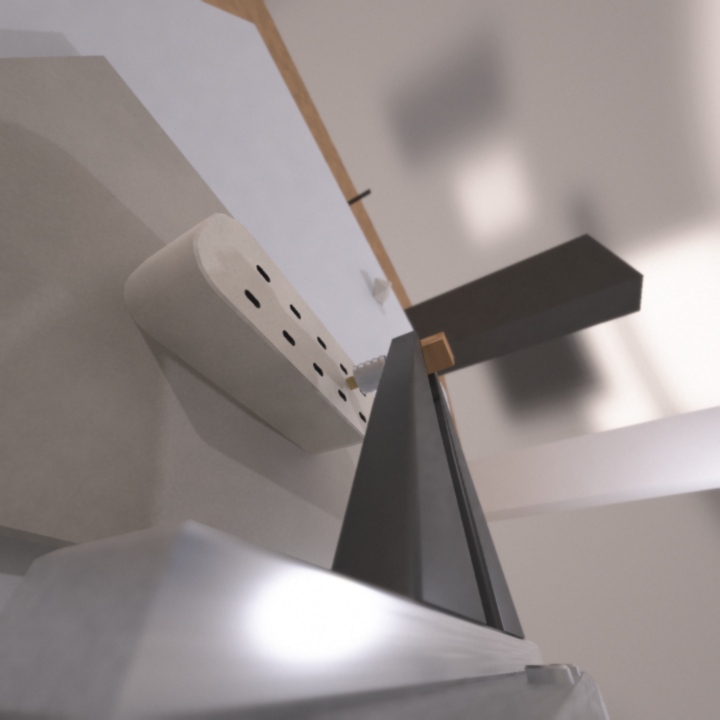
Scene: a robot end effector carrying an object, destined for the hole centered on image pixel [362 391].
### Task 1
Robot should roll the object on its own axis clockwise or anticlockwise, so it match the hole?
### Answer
anticlockwise
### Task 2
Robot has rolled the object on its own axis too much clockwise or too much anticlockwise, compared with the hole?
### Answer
clockwise
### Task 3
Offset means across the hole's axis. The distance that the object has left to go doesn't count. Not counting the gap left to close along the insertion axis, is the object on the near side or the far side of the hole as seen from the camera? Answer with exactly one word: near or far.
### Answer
near
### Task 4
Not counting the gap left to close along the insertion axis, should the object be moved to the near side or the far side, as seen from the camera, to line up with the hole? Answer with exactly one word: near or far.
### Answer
far
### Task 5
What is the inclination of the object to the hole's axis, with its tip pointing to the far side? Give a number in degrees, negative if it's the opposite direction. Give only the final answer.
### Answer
2
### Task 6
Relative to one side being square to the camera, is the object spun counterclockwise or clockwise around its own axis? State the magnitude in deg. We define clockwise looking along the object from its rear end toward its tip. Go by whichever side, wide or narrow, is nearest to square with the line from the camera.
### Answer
Hard to tell from this view: probably between 2 degrees clockwise and 33 degrees counterclockwise. A closer look or another angle would help.
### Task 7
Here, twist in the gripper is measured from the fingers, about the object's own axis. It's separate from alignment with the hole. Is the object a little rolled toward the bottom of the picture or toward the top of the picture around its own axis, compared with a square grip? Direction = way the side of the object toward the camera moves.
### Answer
up
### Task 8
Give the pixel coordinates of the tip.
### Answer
(348, 384)
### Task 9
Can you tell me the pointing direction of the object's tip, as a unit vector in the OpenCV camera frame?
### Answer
[-0.87, 0.34, 0.37]
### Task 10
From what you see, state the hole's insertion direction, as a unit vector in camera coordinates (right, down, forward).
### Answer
[-0.88, 0.33, 0.34]
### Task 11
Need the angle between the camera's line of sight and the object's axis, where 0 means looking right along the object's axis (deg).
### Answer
65 degrees
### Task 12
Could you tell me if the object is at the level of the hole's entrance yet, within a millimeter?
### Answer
yes
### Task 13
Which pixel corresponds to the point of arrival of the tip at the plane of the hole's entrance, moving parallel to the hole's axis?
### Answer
(347, 384)
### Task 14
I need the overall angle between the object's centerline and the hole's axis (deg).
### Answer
2 degrees
